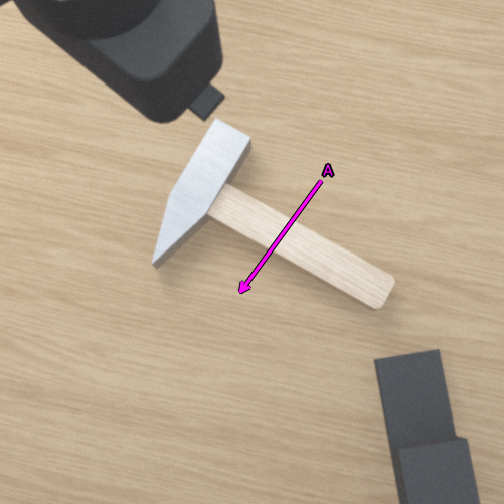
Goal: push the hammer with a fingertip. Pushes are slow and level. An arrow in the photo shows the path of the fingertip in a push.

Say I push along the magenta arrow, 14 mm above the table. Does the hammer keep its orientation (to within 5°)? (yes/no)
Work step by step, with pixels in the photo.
The push goes from [320, 181] to [240, 291].
In the photo, it goes mostly down.
The center of mass is at [209, 190].
The push's line passes right of the center of mass.
Pushing down, right of the center of mass, turns it clockwise.
Answer: no
